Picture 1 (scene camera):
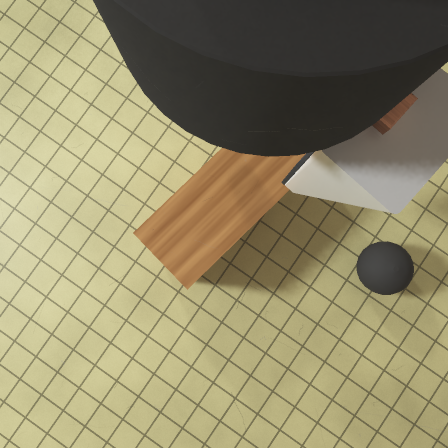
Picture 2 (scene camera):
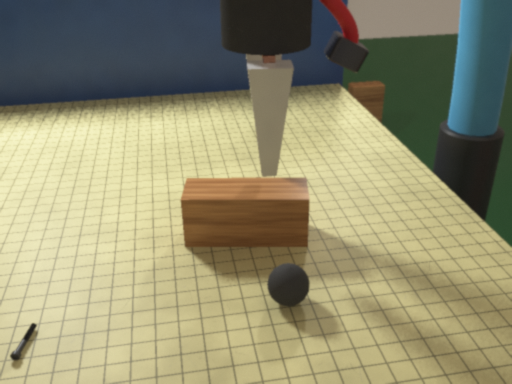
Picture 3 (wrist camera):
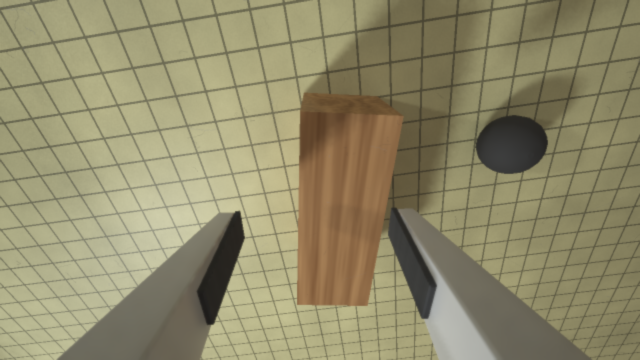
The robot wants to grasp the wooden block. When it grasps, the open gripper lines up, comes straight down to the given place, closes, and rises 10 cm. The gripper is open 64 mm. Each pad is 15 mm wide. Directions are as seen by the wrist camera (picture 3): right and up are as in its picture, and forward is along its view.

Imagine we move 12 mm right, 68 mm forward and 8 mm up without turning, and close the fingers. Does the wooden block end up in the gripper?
Yes
